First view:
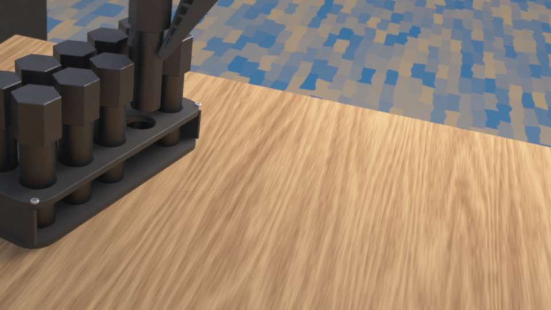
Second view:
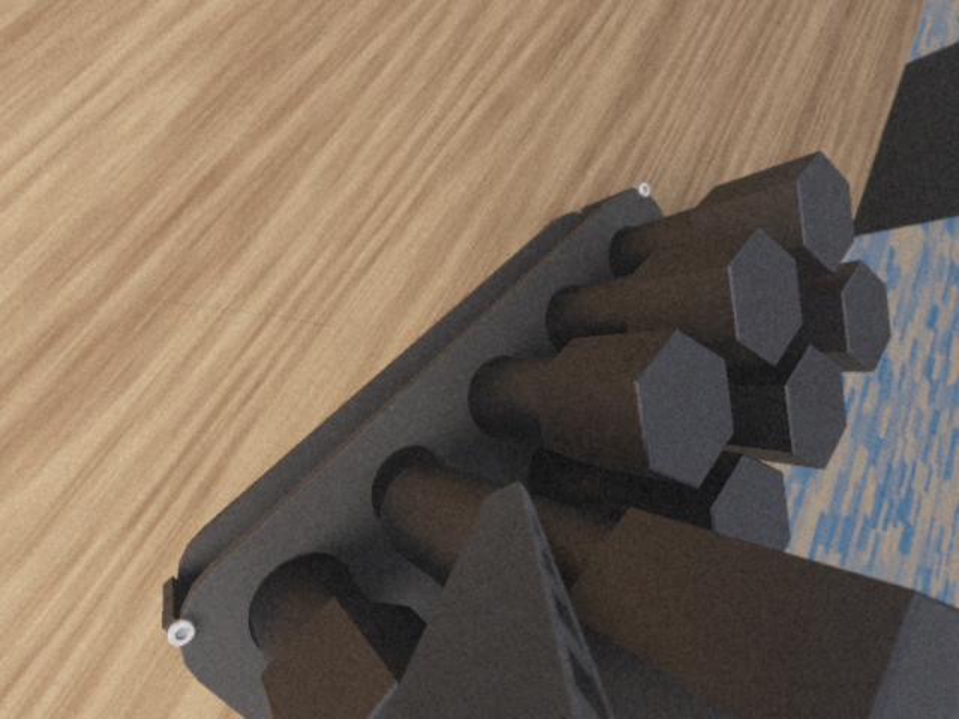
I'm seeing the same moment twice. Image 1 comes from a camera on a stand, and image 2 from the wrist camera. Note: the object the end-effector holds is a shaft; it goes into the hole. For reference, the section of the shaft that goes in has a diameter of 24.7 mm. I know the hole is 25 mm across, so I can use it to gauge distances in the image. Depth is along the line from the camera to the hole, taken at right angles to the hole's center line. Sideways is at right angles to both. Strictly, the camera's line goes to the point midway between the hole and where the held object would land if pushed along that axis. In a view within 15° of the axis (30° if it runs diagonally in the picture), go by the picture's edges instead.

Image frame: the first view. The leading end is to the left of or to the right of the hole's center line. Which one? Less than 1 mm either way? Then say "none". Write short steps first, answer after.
Leading end at (145, 105), hole at (140, 122)
Gap along the axis ≈ 14.8 mm
Pushed straight in, it lands at (144, 120)
Its miss has a component of 4.0 px to the right
Scale that way ≈ 1.19 px/mm
Offset = 4.0 / 1.19 = 3.4 mm
Answer: Right

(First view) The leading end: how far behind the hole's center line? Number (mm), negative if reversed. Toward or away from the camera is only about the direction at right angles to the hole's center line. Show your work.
The first view: leading end at (145, 105), hole at (140, 122)
The second view: leading end at (425, 509), hole at (415, 488)
Let g be the gap along the axis, d the offset away from the first view's camera, and s the offset to the right in the first view
s ≈ 3.4 mm
In the first view it looks 14.5 mm out along the axis: 0.89 g + 0.46 d = 14.5
In the second view it looks 3.6 mm across the axis (down is positive): 0.97 d + 0.24 s = 3.6
Solving: g = 14.8 mm, d = 2.9 mm
Answer: 2.9

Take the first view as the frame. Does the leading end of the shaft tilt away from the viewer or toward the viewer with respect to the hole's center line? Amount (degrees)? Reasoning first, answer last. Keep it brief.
Leading end at (145, 105)
50 mm back along its center line: (148, 50)
If it were straight, that would be at (148, 50)
The difference has a component of 0.0 px away from the viewer
At about 0.47 px/mm, that's 0.0 / 0.47 = 0.0 mm
Its tail end leans asin(0.0 / 50) = 0° that way
Answer: 0 degrees
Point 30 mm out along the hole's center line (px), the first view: (141, 90)
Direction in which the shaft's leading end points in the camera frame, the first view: [-0.13, 0.87, 0.48]
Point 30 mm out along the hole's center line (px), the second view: (467, 513)
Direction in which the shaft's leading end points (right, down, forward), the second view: [-0.52, 0.03, 0.85]
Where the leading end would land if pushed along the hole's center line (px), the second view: (402, 497)

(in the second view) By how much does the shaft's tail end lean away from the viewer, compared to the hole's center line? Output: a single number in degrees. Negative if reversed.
0
